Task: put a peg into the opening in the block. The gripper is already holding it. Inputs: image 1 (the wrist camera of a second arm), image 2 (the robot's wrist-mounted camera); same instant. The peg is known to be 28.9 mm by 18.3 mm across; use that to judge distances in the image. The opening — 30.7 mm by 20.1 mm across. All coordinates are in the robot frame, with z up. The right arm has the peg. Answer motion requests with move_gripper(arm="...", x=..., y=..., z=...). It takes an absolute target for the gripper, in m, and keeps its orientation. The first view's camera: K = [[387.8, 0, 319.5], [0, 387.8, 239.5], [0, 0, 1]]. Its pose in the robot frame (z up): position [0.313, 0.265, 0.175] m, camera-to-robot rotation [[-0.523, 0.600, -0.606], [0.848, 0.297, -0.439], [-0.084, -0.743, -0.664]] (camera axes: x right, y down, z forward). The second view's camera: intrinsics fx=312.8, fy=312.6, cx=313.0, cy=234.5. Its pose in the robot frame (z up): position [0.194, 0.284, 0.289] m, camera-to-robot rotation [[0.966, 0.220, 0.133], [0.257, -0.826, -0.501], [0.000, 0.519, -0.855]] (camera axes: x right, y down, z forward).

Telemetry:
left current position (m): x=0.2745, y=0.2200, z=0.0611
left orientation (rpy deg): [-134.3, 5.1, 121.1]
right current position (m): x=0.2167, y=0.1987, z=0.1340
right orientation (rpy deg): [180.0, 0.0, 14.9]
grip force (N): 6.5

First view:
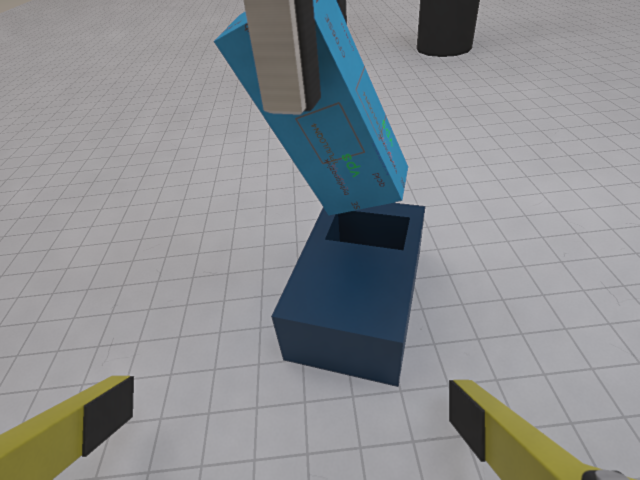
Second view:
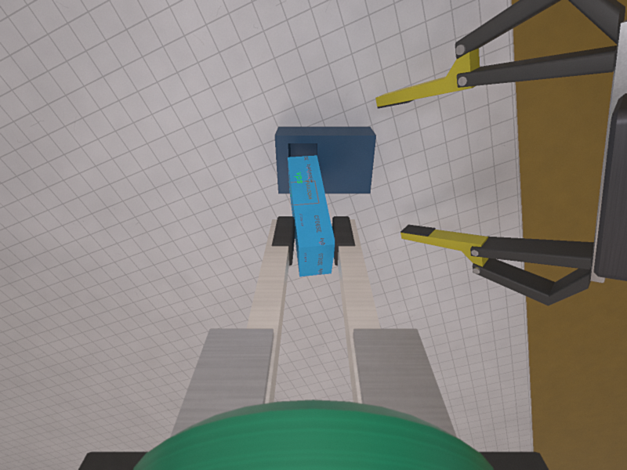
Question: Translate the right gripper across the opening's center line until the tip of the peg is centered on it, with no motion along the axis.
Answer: move_gripper(arm="right", x=0.2166, y=0.1987, z=0.1340)
